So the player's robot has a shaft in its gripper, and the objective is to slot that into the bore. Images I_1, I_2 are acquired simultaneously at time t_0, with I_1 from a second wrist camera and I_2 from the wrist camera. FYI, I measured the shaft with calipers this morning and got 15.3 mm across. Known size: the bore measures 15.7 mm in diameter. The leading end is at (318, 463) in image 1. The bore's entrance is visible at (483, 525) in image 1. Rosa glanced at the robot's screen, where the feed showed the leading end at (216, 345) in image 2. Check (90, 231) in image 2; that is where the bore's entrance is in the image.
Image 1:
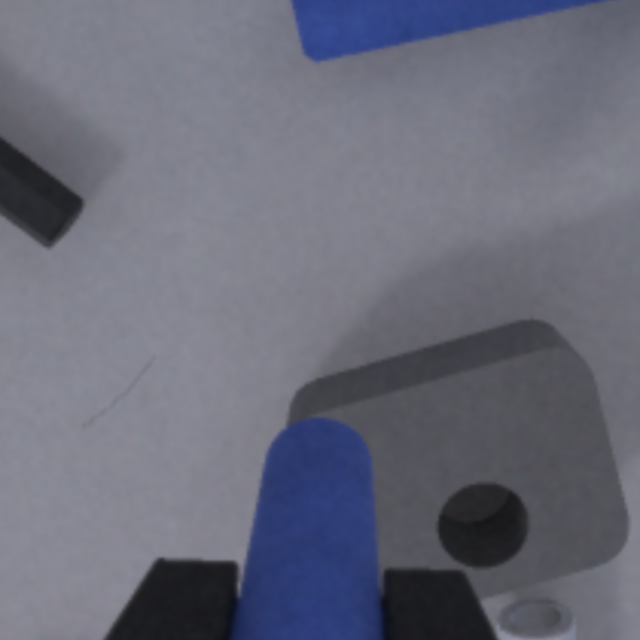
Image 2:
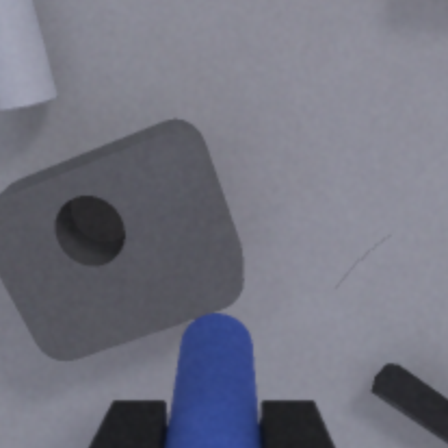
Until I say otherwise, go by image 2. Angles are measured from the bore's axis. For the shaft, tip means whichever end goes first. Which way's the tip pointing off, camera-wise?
Away from the camera.
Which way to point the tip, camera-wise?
Toward the camera.
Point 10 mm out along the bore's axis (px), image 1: (492, 552)
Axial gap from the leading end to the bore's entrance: 21 mm
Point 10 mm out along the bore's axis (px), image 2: (82, 245)
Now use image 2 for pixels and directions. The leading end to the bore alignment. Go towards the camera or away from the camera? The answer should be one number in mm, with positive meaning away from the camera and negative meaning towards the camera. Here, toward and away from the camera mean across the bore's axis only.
-9
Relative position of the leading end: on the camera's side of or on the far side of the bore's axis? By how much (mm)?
Far side, 9 mm
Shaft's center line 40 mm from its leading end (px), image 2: (213, 437)
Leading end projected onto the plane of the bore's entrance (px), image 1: (321, 416)
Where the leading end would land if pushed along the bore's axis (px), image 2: (218, 308)
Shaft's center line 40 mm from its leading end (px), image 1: (309, 616)
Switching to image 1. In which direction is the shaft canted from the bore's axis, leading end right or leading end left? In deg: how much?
Right, 0.7°
